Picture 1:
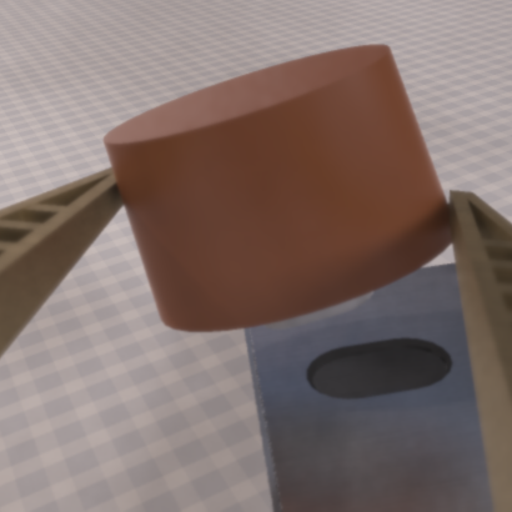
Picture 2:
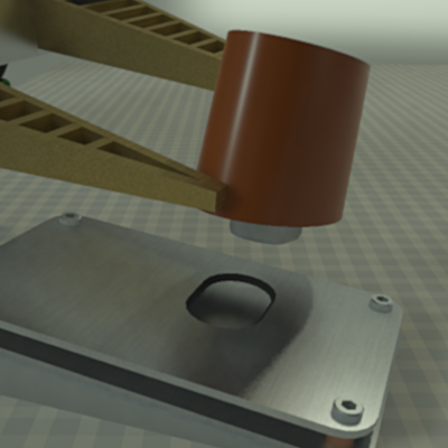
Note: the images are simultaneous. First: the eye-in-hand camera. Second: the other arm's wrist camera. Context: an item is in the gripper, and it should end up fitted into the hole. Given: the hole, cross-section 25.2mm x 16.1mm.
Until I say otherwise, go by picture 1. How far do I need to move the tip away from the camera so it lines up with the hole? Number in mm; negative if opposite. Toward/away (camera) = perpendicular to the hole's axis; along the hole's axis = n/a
-1.5

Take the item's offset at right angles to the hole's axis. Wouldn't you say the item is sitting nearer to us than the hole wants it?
No

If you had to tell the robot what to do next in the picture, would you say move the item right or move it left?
I'd say move it right.

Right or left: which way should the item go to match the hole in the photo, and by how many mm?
Right, 10.2 mm

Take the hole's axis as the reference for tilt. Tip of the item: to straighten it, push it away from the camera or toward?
Toward

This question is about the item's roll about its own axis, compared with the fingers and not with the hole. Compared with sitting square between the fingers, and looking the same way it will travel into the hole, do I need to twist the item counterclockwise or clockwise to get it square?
clockwise

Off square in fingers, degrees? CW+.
-8°

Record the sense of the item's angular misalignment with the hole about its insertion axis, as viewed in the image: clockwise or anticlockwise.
clockwise

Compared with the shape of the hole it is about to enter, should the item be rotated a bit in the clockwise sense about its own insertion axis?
No

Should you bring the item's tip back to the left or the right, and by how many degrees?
The left, 12°
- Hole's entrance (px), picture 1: [378, 366]
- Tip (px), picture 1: [317, 301]
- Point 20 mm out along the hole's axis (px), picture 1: [370, 268]
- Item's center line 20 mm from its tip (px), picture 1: [283, 205]
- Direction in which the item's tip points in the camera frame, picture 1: [0.30, 0.90, 0.30]
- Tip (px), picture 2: [265, 234]
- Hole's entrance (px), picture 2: [232, 298]
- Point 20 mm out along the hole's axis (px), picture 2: [243, 219]
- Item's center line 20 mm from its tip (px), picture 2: [282, 149]
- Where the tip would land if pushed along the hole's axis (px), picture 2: [257, 285]
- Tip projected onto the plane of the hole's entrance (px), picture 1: [324, 366]
